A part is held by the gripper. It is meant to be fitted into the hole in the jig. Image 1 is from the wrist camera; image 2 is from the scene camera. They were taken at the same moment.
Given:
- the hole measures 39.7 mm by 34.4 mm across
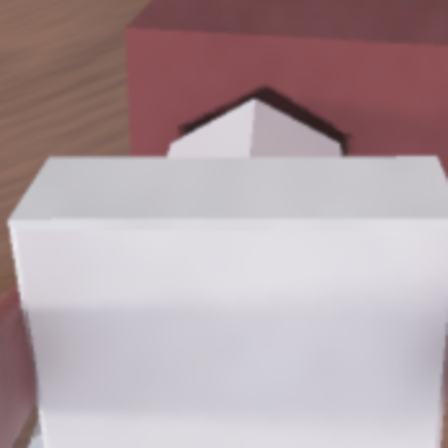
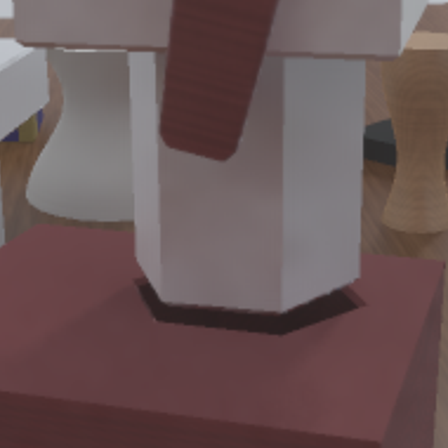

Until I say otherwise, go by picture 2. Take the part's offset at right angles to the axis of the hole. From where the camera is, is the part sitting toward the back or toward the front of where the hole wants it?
back

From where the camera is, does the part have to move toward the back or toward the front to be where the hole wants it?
front

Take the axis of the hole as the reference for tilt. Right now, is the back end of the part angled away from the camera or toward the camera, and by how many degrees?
Toward the camera, 3.6 degrees

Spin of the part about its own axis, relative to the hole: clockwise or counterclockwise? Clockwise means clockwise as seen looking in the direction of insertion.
counterclockwise

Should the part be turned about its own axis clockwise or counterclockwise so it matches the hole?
clockwise

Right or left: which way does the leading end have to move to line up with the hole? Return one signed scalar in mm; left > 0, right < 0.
-0.3
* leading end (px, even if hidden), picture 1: (256, 184)
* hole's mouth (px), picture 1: (264, 176)
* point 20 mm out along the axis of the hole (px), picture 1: (255, 224)
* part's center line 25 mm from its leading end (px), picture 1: (251, 248)
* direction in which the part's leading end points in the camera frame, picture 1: [-0.01, -0.38, 0.92]
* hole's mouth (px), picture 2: (246, 292)
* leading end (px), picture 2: (245, 274)
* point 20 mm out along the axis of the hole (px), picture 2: (248, 178)
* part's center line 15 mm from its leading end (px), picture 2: (244, 191)
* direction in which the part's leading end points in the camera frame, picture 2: [0.01, 0.94, 0.34]
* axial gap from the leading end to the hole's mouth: 2.6 mm
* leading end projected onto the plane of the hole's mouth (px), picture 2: (244, 289)
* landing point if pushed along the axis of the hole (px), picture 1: (257, 178)

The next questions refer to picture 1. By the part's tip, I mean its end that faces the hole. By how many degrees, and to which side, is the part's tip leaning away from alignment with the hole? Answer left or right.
3.7 degrees, left

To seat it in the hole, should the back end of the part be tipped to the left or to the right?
left
